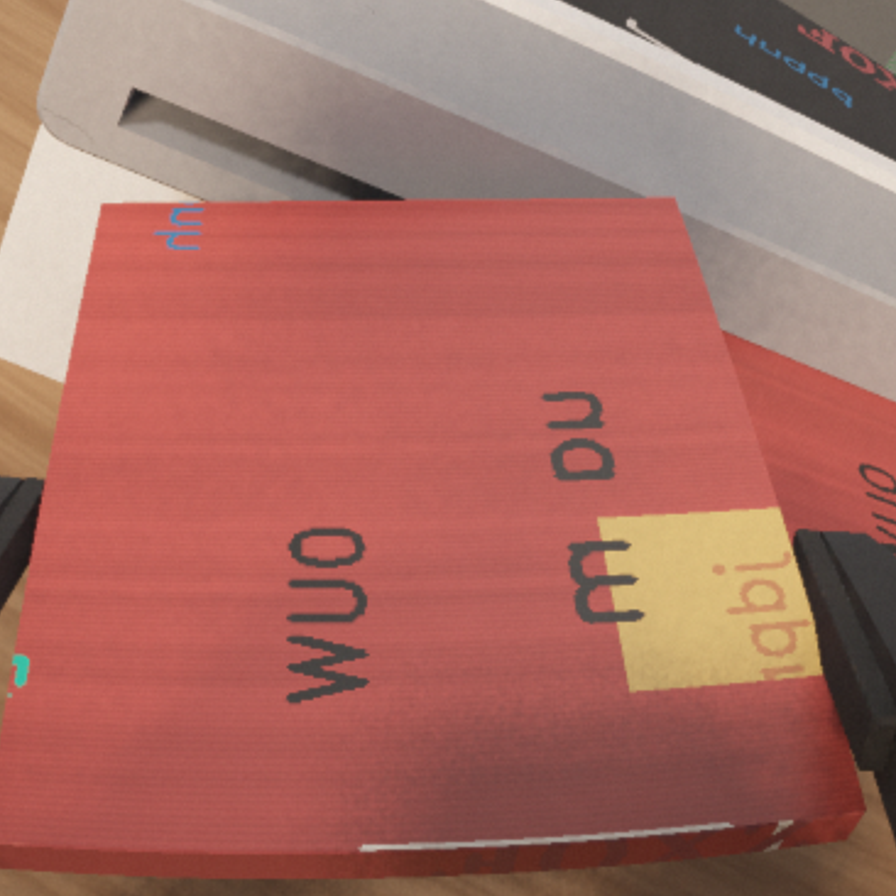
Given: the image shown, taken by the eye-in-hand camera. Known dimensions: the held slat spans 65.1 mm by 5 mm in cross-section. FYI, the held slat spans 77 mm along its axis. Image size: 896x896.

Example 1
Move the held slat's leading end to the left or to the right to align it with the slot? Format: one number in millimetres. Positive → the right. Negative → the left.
-1
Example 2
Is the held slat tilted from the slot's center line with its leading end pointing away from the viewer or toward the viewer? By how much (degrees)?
Toward, 5°
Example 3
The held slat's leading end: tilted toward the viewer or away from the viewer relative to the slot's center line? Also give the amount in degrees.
Toward, 5°
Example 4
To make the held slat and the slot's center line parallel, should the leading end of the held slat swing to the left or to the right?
Right
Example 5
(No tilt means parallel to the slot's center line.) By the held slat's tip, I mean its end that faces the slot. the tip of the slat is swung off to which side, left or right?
left
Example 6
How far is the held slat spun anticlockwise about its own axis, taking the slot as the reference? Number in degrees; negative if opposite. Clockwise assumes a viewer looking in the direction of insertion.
+23
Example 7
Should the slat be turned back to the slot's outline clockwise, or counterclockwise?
clockwise
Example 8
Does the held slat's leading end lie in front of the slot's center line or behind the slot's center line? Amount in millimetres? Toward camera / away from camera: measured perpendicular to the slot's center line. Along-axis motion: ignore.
In front, 3 mm
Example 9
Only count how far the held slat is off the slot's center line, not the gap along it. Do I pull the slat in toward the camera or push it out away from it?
Push it out away from the camera, 3 mm.
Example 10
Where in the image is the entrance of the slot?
(386, 213)
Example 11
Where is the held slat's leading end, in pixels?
(390, 216)
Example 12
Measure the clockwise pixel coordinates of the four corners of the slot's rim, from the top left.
(131, 86), (642, 296), (619, 330), (116, 126)
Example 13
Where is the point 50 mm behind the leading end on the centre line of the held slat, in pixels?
(416, 576)
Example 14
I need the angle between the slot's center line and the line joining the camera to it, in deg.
32°
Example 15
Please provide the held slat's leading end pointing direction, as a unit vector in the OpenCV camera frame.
[-0.01, -0.59, 0.81]
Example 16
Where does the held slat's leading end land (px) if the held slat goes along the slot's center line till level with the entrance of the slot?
(393, 195)
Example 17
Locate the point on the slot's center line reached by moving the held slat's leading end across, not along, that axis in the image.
(384, 235)
